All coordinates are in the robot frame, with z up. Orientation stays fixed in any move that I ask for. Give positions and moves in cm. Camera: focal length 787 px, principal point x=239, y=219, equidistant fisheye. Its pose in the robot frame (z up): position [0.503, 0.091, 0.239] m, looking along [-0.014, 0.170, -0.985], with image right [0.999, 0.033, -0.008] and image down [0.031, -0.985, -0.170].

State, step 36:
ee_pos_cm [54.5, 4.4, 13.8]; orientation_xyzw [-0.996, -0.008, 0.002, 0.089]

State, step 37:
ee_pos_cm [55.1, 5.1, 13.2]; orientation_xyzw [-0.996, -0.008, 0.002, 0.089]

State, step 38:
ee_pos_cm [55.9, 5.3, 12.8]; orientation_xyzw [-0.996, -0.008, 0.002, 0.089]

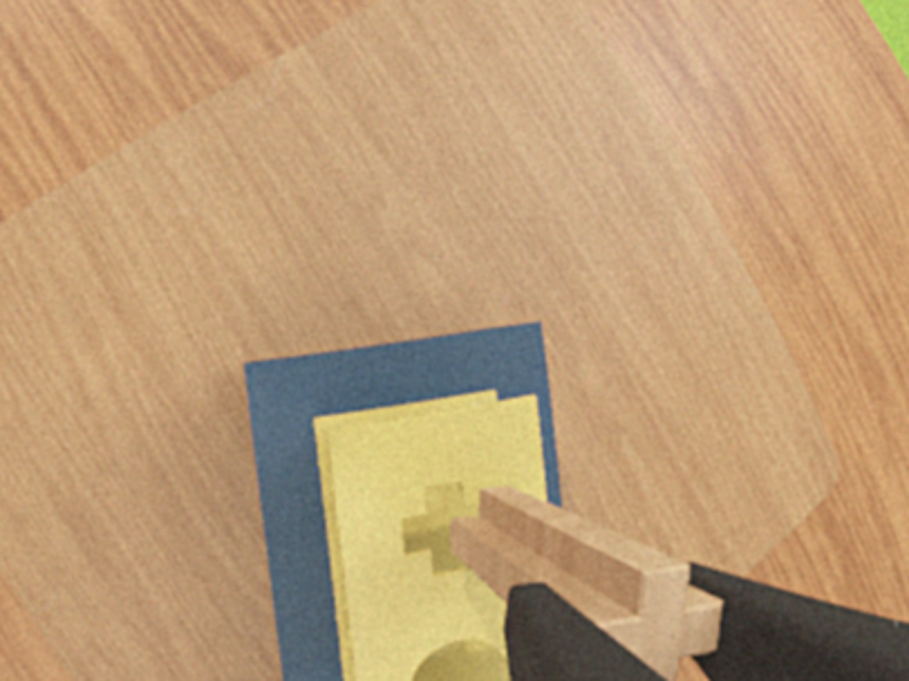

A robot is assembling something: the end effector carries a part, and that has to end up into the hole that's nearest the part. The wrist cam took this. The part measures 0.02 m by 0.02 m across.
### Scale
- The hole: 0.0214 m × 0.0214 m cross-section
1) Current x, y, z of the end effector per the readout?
[55.9, 5.3, 12.8]
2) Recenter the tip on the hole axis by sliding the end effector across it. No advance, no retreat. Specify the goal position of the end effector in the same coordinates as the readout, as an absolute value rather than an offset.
[55.2, 5.1, 12.8]
